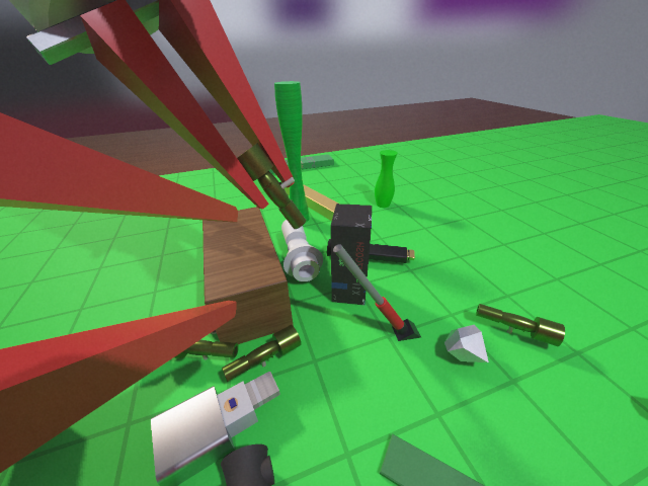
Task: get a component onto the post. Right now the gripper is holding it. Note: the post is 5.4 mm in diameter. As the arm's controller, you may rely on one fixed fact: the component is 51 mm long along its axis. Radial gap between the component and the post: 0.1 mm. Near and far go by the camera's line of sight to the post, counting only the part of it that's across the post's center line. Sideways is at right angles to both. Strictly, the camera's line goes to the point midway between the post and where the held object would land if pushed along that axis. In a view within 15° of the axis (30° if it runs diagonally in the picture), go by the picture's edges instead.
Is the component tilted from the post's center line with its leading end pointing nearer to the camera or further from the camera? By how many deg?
10° nearer

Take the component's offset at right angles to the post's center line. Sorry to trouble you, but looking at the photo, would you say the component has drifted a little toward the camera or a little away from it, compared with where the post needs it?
away

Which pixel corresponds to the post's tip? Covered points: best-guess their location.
(337, 248)

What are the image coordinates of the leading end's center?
(300, 224)

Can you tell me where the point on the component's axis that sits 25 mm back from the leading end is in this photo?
(274, 190)

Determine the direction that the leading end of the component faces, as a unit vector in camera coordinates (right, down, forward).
[0.54, 0.74, 0.40]

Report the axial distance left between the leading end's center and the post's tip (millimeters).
12.2

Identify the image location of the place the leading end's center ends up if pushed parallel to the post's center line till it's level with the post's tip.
(311, 237)
